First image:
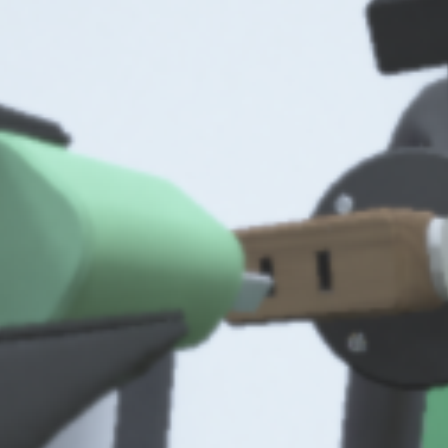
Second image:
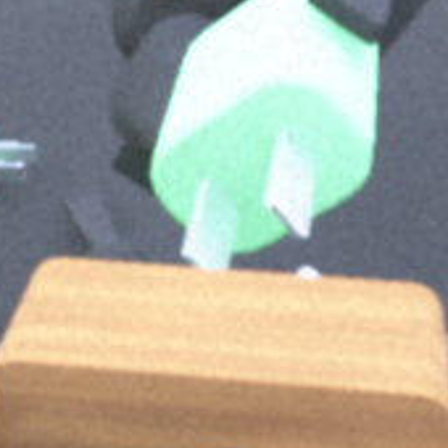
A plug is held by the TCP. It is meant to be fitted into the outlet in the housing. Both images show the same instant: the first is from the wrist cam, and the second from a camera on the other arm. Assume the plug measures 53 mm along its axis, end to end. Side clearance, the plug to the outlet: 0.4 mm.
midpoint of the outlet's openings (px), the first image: (295, 274)
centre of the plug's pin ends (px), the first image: (237, 273)
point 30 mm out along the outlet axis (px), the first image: (208, 278)
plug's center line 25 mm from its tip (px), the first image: (144, 258)
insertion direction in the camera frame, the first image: [0.48, 0.00, 0.88]
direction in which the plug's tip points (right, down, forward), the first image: [0.50, 0.11, 0.86]
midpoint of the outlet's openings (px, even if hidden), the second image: (247, 354)
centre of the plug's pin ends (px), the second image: (243, 246)
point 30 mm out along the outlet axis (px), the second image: (265, 231)
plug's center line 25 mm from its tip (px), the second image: (262, 147)
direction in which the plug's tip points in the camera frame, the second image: [-0.20, 0.55, -0.81]
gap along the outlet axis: 24.4 mm
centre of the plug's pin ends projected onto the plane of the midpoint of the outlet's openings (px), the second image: (226, 348)
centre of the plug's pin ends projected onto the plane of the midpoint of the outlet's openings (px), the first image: (305, 270)
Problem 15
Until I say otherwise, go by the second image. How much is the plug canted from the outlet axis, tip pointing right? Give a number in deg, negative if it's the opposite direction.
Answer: -1
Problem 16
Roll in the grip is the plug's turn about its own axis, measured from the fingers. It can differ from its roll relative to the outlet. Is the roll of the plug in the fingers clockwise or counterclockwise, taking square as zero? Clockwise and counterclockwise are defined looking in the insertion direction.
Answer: counterclockwise
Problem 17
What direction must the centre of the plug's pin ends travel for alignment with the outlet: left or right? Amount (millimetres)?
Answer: right, 2.3 mm
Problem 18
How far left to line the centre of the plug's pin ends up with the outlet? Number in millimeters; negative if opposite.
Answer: -2.3
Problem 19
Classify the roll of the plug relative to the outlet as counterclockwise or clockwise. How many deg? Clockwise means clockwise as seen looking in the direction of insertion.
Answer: clockwise, 40 degrees
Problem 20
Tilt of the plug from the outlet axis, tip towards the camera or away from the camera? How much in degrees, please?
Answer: away, 7 degrees
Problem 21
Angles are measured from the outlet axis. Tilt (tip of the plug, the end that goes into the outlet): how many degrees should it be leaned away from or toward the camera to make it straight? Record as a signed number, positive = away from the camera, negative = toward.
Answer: -7°
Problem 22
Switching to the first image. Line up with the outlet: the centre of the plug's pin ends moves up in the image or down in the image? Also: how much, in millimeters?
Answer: down, 0.6 mm
